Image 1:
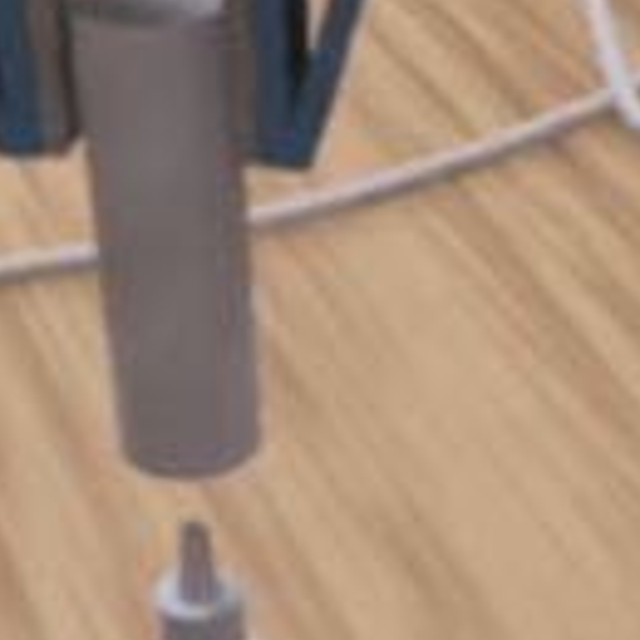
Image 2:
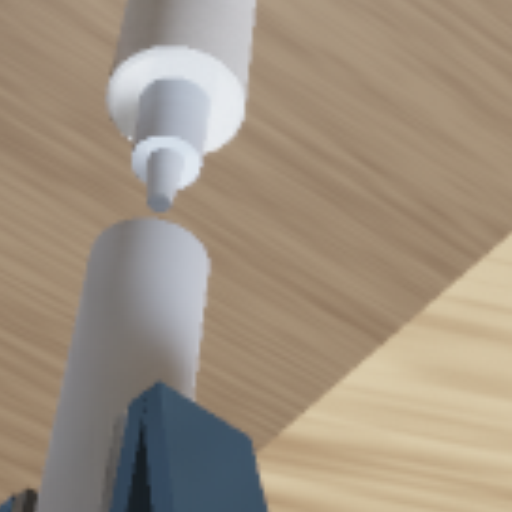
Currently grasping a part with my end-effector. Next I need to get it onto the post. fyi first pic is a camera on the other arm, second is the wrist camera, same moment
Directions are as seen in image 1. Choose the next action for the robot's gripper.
It's lined up and straight, so slide it straight on.
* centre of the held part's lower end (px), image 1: (190, 444)
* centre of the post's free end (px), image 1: (193, 528)
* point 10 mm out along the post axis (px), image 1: (183, 418)
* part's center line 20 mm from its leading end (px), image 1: (169, 200)
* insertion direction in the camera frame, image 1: [0.02, 0.74, 0.67]
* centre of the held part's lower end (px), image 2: (149, 260)
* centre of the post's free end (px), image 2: (159, 203)
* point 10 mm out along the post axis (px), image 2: (147, 275)
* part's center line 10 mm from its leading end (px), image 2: (136, 339)
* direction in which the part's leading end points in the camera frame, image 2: [0.01, -0.56, 0.83]
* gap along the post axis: 7.7 mm
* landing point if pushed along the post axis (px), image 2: (158, 206)
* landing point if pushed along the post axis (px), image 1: (197, 527)
